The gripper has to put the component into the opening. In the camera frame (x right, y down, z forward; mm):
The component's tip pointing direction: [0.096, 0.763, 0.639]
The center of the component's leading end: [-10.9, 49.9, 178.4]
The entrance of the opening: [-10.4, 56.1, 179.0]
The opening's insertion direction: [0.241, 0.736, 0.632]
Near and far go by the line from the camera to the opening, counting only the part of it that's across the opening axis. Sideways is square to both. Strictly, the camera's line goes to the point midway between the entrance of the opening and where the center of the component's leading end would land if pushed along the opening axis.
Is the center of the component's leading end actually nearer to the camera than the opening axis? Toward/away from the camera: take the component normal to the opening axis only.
No
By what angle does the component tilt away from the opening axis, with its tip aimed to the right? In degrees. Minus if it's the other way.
-8
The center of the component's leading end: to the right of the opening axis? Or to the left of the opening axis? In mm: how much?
2 mm right
